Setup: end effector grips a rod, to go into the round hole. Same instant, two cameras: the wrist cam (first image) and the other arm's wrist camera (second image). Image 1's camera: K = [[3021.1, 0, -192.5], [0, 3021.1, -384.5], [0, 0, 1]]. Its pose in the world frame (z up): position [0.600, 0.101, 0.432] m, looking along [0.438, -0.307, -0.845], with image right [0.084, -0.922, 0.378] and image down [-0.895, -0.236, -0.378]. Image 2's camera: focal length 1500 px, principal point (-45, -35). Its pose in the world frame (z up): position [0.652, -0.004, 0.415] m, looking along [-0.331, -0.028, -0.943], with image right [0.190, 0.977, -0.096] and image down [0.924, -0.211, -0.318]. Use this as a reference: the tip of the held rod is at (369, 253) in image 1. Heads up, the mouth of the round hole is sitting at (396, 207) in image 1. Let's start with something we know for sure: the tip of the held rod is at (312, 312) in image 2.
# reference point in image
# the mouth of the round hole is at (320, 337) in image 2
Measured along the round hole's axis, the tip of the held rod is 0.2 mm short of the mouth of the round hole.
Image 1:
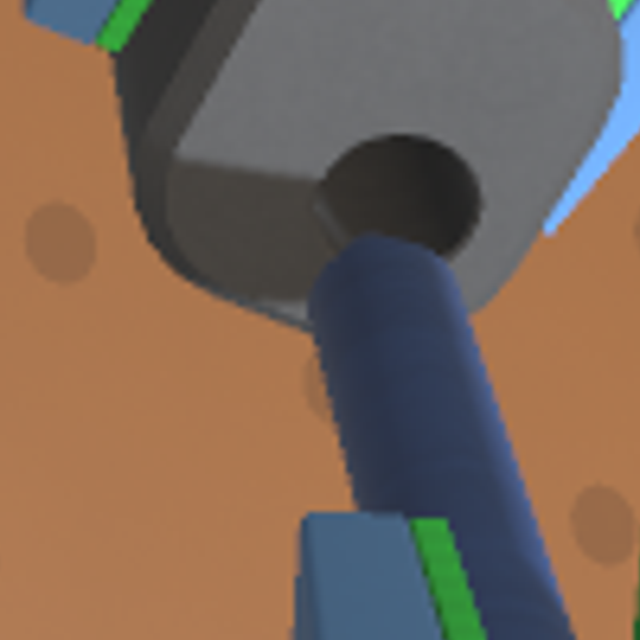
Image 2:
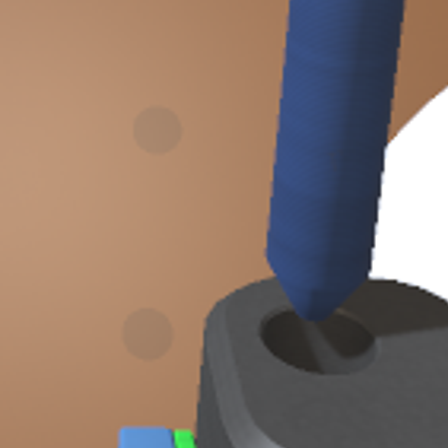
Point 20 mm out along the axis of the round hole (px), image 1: (465, 432)
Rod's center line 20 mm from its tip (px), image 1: (436, 485)
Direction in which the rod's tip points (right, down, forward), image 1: [0.01, -0.36, 0.93]
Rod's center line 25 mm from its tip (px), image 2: (344, 23)
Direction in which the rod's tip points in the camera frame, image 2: [0.00, 0.93, 0.37]
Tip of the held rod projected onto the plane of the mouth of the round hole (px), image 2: (312, 313)
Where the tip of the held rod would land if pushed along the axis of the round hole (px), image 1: (368, 252)

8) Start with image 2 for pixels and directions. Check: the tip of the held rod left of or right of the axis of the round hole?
Left

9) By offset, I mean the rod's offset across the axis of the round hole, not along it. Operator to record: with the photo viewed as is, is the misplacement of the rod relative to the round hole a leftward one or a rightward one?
Leftward

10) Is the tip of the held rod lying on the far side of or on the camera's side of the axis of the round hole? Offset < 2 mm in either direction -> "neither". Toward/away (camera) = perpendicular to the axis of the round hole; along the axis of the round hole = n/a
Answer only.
Far side

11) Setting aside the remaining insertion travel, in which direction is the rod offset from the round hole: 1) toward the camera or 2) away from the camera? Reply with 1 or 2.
2
